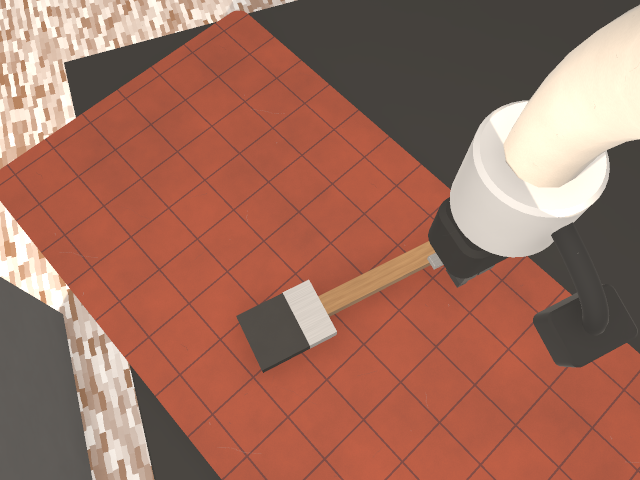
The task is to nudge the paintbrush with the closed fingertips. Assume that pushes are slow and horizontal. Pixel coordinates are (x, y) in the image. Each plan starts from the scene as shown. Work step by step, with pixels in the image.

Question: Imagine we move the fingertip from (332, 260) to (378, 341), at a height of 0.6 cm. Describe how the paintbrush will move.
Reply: Center of mass: (327, 304)
Looking along the push, its line passes 2.4 cm left of the center of mass.
Pushing on the left turns it clockwise.
Answer: It slides, and turns clockwise by about 40° (seen from above).

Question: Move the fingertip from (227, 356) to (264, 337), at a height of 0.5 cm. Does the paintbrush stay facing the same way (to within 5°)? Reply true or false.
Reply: Center of mass: (327, 304)
The line of the push goes through the center of mass.
That leaves almost no lever to turn it.
Answer: true

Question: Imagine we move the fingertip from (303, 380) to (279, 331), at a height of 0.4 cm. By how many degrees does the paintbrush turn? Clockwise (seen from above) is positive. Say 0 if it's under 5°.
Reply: Center of mass: (327, 304)
Looking along the push, its line passes 4.8 cm left of the center of mass.
Pushing on the left turns it clockwise.
Answer: 15
